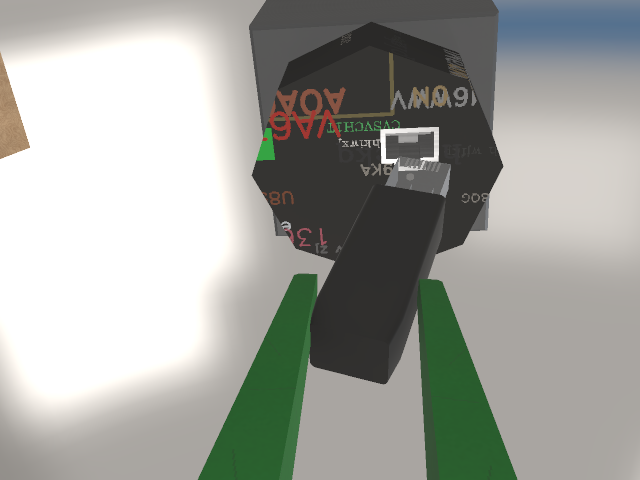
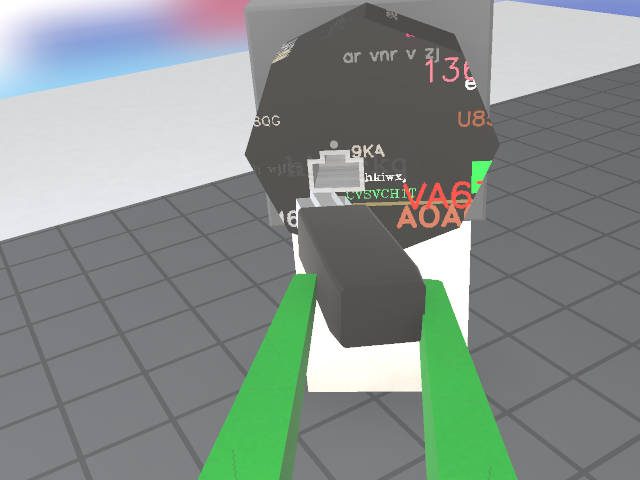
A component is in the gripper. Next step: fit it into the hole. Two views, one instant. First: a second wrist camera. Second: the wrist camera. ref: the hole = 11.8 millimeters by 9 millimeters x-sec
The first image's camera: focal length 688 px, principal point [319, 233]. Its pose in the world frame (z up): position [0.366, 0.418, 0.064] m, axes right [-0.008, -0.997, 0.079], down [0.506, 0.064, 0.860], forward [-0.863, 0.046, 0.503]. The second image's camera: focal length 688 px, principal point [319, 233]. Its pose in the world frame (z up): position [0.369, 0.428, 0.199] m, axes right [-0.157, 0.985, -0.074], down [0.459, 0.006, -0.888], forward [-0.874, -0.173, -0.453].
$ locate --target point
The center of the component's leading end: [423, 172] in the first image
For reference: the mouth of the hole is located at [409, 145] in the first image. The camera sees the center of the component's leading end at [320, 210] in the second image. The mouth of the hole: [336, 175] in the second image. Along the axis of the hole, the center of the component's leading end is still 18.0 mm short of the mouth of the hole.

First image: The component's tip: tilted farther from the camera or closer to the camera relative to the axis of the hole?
closer
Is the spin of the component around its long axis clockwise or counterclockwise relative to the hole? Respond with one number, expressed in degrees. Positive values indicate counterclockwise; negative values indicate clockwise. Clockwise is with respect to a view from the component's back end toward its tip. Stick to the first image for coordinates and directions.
-4
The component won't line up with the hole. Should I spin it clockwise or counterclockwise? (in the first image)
Spin it 4° counterclockwise.
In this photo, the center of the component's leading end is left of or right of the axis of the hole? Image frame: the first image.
right
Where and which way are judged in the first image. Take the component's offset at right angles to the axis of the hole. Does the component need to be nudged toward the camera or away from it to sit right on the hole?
Away from it
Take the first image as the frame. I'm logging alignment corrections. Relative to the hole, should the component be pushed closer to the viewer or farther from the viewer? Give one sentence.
It should be pushed farther from the viewer.
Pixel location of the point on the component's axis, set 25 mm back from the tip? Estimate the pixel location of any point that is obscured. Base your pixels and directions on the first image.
[395, 239]
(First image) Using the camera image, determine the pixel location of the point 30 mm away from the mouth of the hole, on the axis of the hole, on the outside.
[414, 202]
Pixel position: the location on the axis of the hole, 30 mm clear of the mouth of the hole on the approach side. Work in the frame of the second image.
[327, 228]
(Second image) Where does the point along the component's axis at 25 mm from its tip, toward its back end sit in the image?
[342, 247]
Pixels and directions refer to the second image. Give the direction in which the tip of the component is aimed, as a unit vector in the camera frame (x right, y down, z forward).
[-0.17, -0.32, 0.93]
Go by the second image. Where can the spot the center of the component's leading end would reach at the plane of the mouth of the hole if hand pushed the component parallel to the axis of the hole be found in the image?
[326, 180]
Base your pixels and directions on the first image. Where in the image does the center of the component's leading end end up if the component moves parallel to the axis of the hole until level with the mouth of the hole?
[420, 140]
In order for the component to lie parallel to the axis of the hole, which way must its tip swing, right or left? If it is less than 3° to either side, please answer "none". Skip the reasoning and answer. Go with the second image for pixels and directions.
right
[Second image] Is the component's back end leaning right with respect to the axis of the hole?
yes
